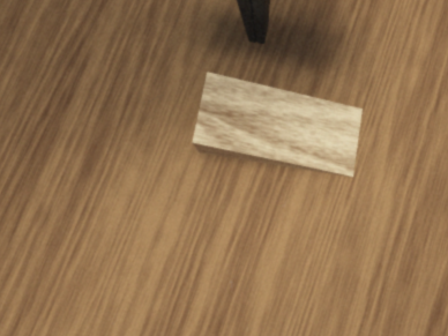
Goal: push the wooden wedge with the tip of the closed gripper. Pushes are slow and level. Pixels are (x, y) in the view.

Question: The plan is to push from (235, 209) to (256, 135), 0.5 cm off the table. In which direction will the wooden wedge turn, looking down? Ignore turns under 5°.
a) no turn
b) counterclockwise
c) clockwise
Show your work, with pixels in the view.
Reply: In the view, it goes mostly up.
The center of mass is at (260, 124).
The push's line passes through the center of mass.
Pushing up, through the center of mass, slides it with almost no turn.
Answer: a
